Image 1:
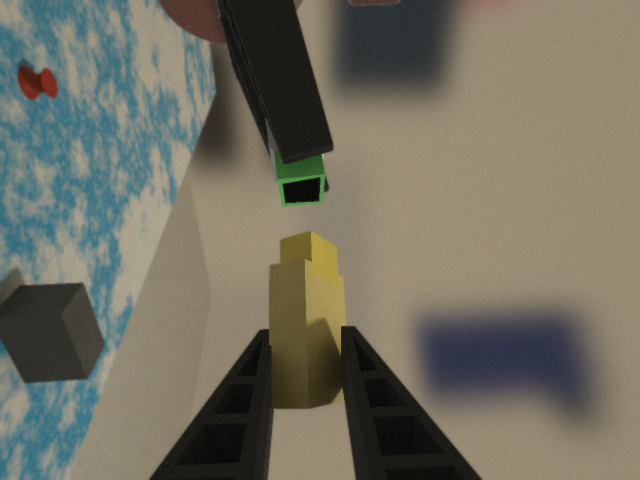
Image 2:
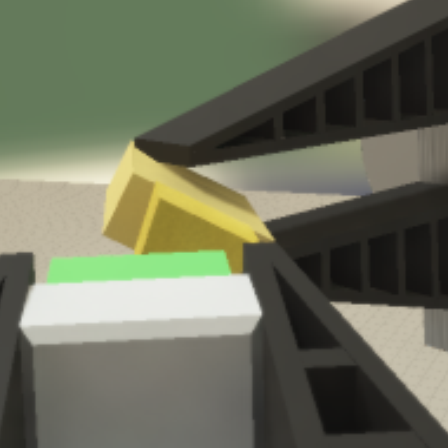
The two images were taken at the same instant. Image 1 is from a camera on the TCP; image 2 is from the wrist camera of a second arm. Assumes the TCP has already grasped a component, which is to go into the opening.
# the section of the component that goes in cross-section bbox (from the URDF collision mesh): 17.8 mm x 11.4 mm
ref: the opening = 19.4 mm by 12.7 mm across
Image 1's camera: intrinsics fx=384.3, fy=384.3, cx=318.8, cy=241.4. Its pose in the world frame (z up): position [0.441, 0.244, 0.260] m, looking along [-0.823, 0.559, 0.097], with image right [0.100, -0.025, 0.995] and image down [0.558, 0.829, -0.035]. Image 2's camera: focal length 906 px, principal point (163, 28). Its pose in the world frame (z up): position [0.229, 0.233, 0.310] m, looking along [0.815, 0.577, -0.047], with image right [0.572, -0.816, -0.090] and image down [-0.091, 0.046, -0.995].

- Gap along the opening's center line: 21 mm
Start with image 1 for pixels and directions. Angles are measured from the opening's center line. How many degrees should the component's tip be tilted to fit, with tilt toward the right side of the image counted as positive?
-6°
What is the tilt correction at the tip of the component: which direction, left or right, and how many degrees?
Left, 6°
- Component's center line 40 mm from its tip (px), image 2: (177, 199)
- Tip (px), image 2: (193, 253)
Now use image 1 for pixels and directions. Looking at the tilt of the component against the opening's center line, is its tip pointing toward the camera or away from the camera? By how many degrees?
0°
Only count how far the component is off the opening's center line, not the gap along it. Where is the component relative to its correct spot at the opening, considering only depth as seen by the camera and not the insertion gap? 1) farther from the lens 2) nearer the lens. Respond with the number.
2
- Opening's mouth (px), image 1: (301, 192)
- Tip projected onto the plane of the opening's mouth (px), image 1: (299, 180)
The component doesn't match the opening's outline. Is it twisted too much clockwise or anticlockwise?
anticlockwise
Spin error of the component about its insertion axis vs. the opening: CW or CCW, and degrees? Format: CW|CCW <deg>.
CCW 28
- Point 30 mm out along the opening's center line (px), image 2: (136, 232)
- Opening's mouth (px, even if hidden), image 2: (140, 312)
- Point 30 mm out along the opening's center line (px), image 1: (313, 275)
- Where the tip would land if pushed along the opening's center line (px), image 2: (206, 313)
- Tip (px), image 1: (308, 241)
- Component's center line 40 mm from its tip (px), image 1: (312, 378)
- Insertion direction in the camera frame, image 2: [0.05, 0.12, -0.99]
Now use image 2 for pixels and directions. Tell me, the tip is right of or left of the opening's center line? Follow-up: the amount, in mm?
Right, 8 mm
